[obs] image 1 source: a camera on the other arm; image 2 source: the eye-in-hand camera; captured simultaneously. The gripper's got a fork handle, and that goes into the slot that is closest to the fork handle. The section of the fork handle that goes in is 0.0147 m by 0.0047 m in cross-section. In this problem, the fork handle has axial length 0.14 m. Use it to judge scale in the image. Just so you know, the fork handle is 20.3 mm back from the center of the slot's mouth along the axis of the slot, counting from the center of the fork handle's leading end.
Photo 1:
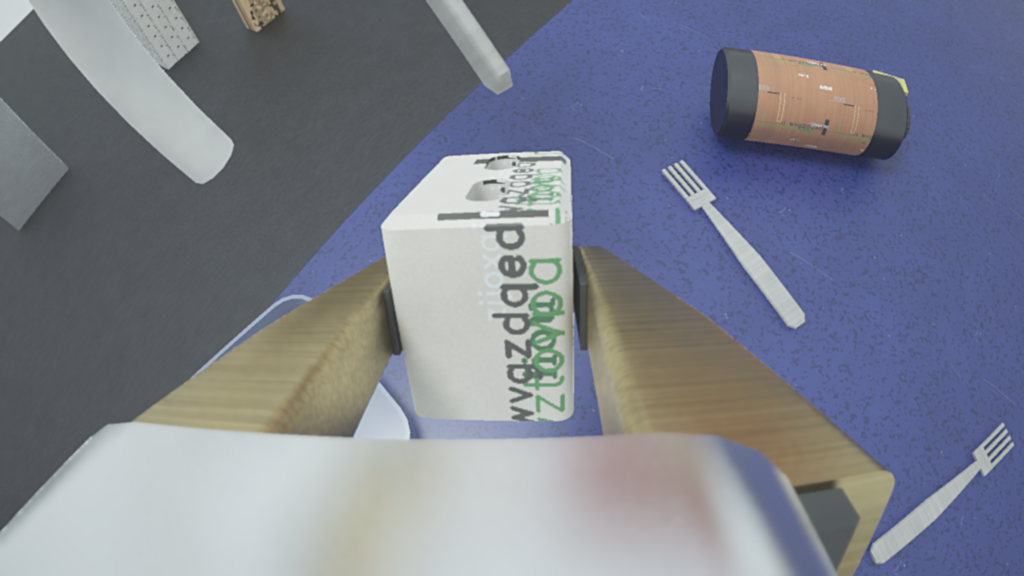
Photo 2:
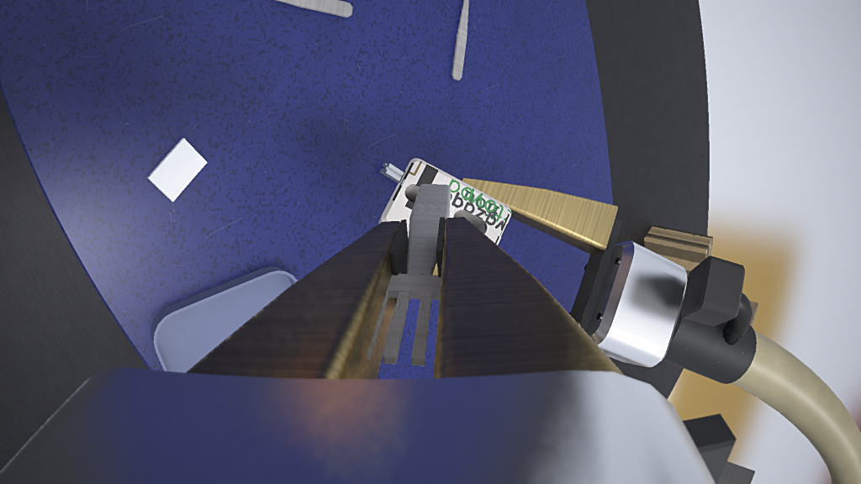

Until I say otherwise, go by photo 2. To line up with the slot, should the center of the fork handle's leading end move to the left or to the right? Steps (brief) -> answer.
Leading end at (435, 187), slot at (422, 197)
Gap along the axis ≈ 20.3 mm
Pushed straight in, it lands at (428, 195)
Its miss has a component of 5.9 px to the right
Scale that way ≈ 1.92 px/mm
Offset = 5.9 / 1.92 = 3.1 mm
So: left
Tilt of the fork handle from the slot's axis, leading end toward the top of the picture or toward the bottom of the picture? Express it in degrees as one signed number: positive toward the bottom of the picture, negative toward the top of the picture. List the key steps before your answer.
Leading end at (435, 187)
50 mm back along its center line: (429, 218)
If it were straight, that would be at (460, 157)
The difference has a component of 58.8 px toward the bottom of the picture
At about 2.65 px/mm, that's 58.8 / 2.65 = 22.2 mm
Its rear end leans asin(22.2 / 50) = 26° that way, so its leading end points toward the top of the picture
So: -26
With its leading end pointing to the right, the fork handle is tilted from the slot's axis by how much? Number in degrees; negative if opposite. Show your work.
Leading end at (435, 187)
50 mm back along its center line: (429, 218)
If it were straight, that would be at (460, 157)
The difference has a component of 27.8 px to the left
At about 2.67 px/mm, that's 27.8 / 2.67 = 10.4 mm
Its rear end leans asin(10.4 / 50) = 12° that way, so its leading end points to the right
So: 12
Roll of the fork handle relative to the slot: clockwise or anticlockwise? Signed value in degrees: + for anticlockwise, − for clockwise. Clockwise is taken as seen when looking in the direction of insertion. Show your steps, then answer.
Across its leading end, its midline runs from (426, 186) to (444, 187)
Matched to the slot, that would run from (427, 182) to (443, 191)
So it's rolled about 26° anticlockwise
So: 26
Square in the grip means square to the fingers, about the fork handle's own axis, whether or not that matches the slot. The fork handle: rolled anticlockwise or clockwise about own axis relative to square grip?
clockwise
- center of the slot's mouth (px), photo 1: (502, 162)
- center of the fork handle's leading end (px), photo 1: (505, 90)
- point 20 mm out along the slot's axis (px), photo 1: (497, 91)
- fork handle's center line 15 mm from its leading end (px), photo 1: (473, 44)
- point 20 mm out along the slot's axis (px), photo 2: (428, 189)
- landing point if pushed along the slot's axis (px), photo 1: (510, 163)
